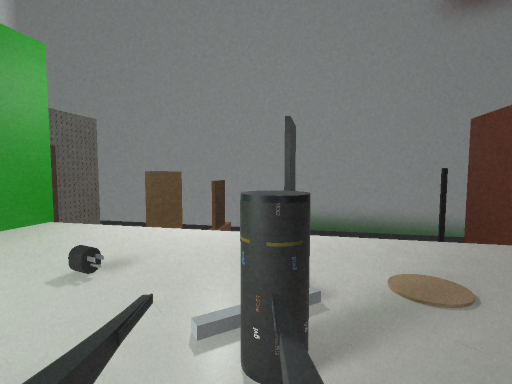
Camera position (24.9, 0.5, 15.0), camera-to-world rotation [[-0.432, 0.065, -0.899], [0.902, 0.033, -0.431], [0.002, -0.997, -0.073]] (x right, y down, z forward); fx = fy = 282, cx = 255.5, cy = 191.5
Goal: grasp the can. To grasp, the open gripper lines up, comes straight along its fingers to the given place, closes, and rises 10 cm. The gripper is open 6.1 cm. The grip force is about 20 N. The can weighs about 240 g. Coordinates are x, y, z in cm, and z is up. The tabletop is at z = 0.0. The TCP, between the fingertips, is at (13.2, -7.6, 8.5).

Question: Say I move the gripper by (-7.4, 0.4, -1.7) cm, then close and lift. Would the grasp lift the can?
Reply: Yes.

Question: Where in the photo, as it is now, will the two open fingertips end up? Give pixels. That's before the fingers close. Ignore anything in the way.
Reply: (233, 281) and (314, 281)

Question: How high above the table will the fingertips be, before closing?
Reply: 6.8 cm

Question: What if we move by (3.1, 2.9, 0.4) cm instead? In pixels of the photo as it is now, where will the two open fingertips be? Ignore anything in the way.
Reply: (147, 336) and (311, 337)

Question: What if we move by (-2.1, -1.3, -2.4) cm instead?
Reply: (165, 318) and (265, 318)
